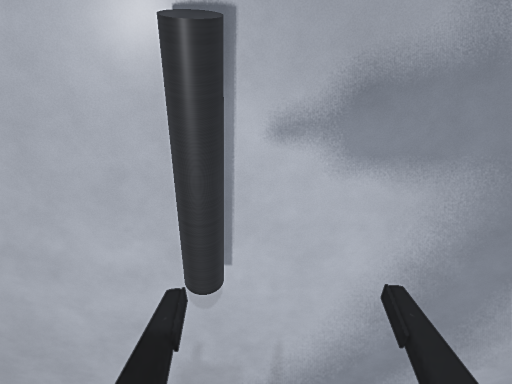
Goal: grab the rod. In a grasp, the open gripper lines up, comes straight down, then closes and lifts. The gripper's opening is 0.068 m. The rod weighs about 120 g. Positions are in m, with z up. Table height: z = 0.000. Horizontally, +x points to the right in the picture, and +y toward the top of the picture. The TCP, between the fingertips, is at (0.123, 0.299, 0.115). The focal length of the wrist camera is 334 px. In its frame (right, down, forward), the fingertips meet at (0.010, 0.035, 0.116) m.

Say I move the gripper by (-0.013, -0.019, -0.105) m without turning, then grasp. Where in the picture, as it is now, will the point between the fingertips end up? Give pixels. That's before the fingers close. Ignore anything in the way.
(248, 177)

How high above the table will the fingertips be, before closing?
0.010 m

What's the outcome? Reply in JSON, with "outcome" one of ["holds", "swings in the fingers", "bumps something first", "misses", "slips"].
{"outcome": "bumps something first"}
